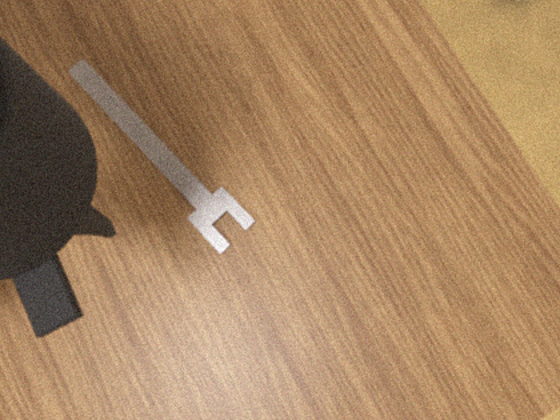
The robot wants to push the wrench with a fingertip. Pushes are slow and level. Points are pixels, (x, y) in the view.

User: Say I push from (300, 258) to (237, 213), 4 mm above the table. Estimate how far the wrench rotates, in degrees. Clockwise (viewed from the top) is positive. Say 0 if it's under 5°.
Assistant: 0
